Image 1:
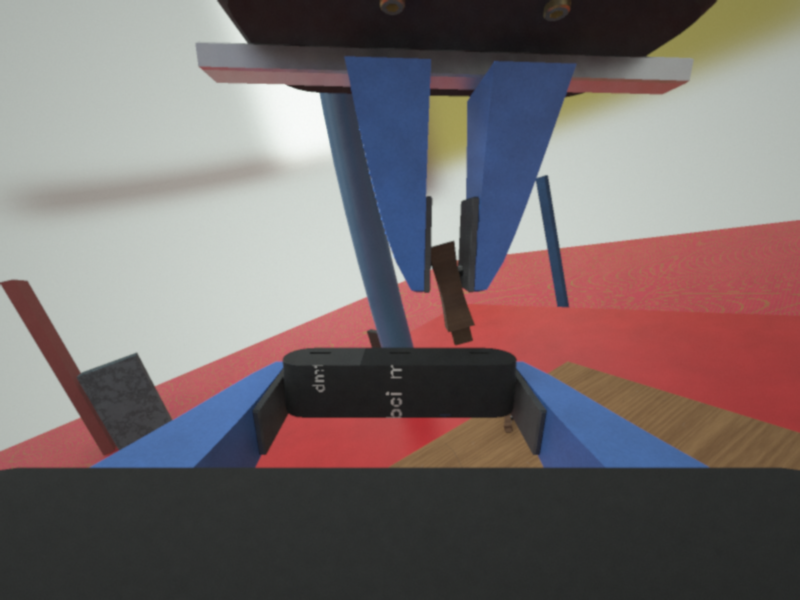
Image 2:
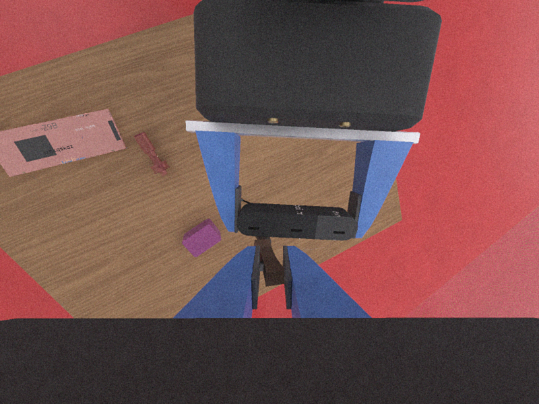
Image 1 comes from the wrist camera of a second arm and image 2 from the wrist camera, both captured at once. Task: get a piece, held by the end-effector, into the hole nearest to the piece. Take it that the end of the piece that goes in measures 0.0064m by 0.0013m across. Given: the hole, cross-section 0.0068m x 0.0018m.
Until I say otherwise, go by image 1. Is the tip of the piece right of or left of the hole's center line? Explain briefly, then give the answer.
Leading end at (463, 342), hole at (479, 352)
Gap along the axis ≈ 1.0 mm
Pushed straight in, it lands at (463, 345)
Its miss has a component of 16.5 px left
Scale that way ≈ 3.22 px/mm
Offset = 16.5 / 3.22 = 5.1 mm
Final answer: left
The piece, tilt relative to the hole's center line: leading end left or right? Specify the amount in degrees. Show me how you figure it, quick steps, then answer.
Leading end at (463, 342)
30 mm back along its center line: (441, 254)
If it were straight, that would be at (467, 250)
The difference has a component of 25.7 px left
At about 3.23 px/mm, that's 25.7 / 3.23 = 8.0 mm
Its tail end leans asin(8.0 / 30) = 15° that way, so its leading end points right
Final answer: 15 degrees right
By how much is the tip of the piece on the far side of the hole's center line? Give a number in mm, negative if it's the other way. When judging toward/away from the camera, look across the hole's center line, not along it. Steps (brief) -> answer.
Image 1: leading end at (463, 342), hole at (479, 352)
Image 2: leading end at (259, 240), hole at (253, 228)
Let g be the gap along the axis, d the offset away from image 1's camera, and s the offset to the right in image 1
s ≈ -5.1 mm
In image 1 it looks 2.8 mm out along the axis: 0.95 g + 0.32 d + 0.01 s = 2.8
In image 2 it looks 6.2 mm out along the axis: 0.44 g + 0.89 d - 0.09 s = 6.2
Solving: g = 1.0 mm, d = 6.0 mm
Final answer: +6.0
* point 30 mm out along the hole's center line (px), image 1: (484, 254)
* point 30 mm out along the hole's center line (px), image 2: (248, 258)
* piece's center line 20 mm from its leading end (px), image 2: (268, 260)
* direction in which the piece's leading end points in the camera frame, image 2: [-0.26, -0.35, 0.90]
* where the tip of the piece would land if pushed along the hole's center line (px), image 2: (259, 239)
